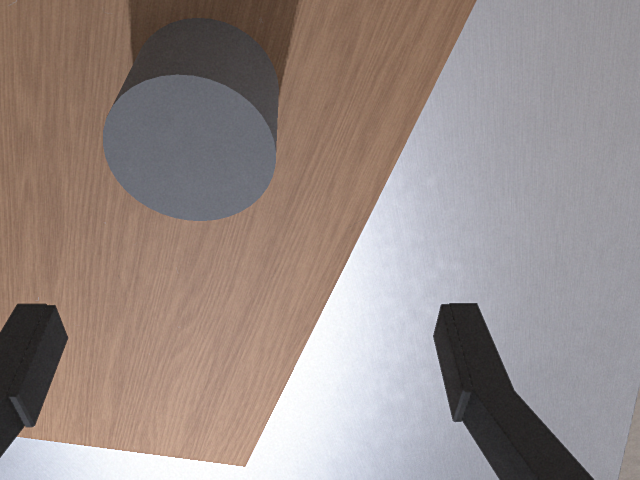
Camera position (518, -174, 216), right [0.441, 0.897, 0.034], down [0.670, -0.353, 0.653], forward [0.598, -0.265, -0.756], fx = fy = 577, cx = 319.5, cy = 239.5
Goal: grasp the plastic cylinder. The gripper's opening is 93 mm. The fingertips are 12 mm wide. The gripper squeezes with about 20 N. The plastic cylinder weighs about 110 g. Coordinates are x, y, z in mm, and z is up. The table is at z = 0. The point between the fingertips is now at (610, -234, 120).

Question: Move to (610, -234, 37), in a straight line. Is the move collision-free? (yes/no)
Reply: no

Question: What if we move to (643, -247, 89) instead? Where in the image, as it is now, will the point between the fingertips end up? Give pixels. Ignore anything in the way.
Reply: (274, 320)

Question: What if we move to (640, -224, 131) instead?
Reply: (341, 407)

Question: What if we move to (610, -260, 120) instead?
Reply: (168, 350)

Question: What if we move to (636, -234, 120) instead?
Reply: (299, 374)
